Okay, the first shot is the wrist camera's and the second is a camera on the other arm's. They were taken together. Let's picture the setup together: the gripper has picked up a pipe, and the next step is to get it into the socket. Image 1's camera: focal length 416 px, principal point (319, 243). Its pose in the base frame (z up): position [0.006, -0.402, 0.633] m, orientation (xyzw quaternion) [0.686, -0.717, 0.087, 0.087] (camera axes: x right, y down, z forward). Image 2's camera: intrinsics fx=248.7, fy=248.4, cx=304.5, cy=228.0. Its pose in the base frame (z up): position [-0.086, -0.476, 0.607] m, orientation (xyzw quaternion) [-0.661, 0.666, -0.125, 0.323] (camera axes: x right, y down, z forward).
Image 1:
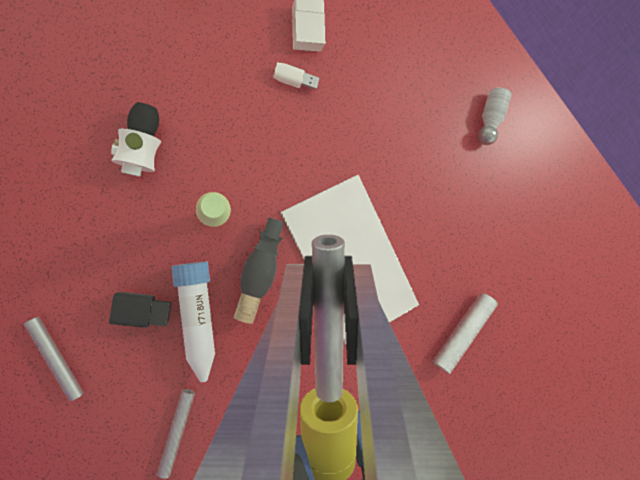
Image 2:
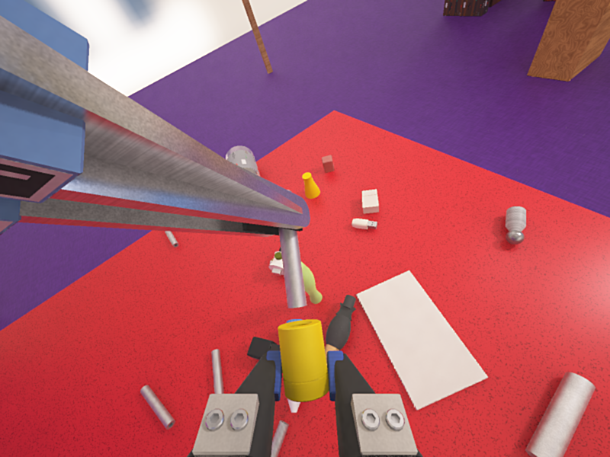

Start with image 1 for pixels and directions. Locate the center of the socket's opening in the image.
(328, 407)

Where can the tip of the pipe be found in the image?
(329, 391)

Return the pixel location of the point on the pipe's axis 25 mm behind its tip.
(328, 334)

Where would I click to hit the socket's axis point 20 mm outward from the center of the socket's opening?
(328, 364)

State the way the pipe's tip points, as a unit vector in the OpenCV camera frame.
[0.02, 0.88, 0.47]

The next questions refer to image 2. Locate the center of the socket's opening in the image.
(299, 323)

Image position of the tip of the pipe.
(297, 306)

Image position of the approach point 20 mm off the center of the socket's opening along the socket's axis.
(294, 280)

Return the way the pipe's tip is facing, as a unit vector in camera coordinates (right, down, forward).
[0.14, 0.97, -0.20]

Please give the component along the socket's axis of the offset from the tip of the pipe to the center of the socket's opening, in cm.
0.79

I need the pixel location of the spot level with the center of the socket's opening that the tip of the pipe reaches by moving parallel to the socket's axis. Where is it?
(299, 323)

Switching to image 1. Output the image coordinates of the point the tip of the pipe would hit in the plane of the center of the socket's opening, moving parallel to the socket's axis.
(329, 407)
